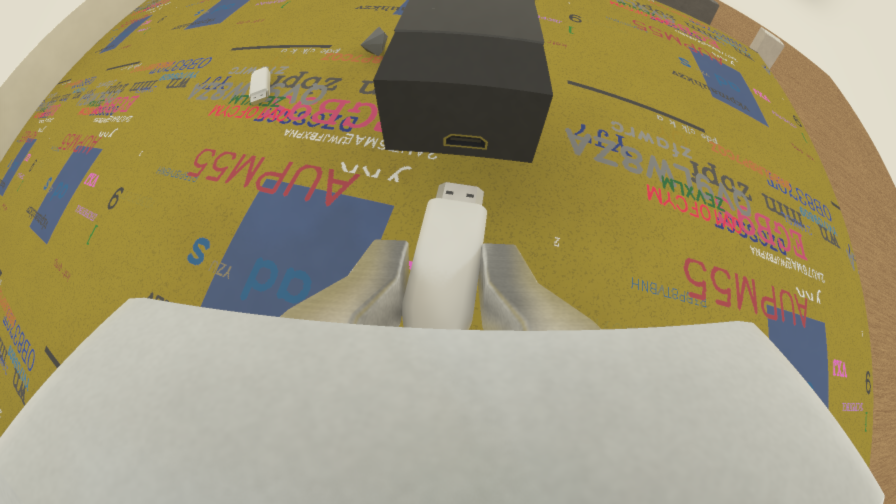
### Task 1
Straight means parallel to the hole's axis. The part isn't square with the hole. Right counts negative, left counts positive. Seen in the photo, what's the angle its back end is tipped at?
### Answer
4°
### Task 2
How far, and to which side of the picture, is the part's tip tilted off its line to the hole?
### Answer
4° to the right
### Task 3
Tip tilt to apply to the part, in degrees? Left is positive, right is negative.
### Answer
+4°
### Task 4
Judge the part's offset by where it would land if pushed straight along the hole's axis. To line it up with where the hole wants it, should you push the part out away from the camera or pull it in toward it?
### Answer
Push out
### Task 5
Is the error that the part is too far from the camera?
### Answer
No
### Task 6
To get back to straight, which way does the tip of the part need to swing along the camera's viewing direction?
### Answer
Toward the camera
